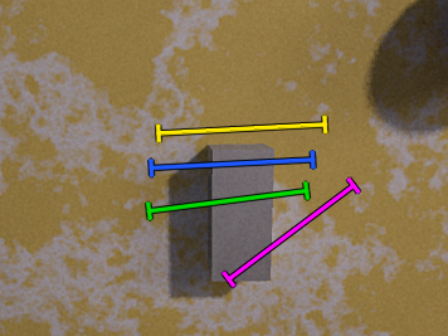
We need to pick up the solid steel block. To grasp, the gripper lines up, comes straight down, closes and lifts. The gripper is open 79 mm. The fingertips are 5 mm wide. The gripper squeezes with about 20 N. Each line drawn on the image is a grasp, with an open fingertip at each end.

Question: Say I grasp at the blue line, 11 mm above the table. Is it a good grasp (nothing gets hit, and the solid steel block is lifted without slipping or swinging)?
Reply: Yes.
